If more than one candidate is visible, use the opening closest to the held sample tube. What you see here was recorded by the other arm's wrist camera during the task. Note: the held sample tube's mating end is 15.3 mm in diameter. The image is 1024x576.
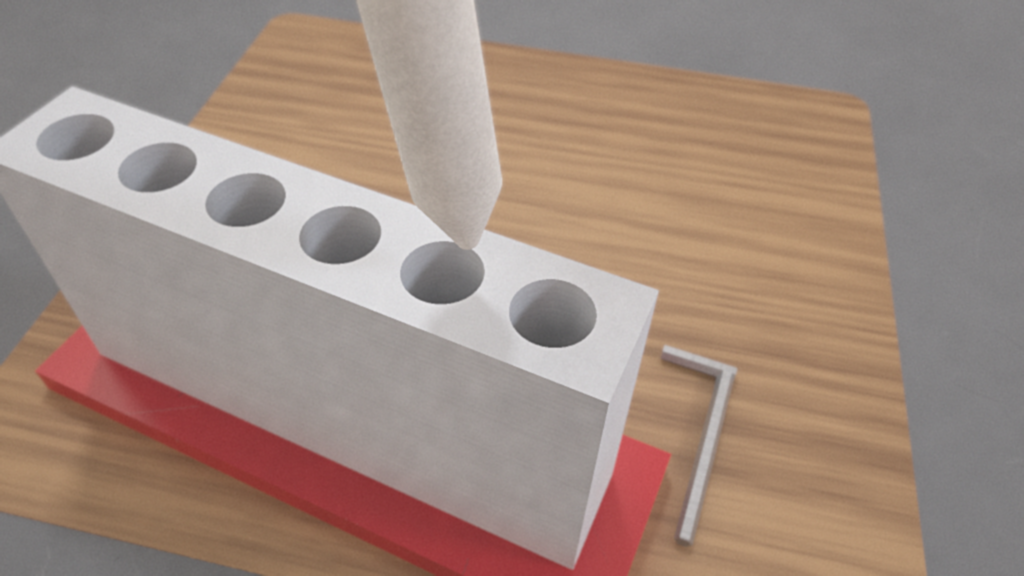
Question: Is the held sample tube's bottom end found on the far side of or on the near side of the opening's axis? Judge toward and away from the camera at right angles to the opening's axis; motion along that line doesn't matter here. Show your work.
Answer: Bottom at (468, 241), opening at (442, 271)
Gap along the axis ≈ 9.6 mm
Pushed straight in, it lands at (469, 277)
Its miss has a component of 6.7 px to the near side
Scale that way ≈ 4.0 px/mm
Offset = 6.7 / 4.0 = 1.7 mm
So: near side
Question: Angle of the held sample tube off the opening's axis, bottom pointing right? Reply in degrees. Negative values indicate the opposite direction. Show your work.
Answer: Bottom at (468, 241)
30 mm back along its center line: (439, 106)
If it were straight, that would be at (465, 103)
The difference has a component of 26.6 px left
At about 6.68 px/mm, that's 26.6 / 6.68 = 4.0 mm
Its top leans asin(4.0 / 30) = 8° that way, so its bottom points right
So: 8
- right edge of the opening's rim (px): (484, 270)
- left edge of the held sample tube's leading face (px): (458, 243)
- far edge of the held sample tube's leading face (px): (468, 234)
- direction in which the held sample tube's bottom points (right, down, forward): [0.11, 0.64, 0.76]
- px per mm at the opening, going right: 5.3
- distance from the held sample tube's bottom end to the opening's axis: 5.3 mm
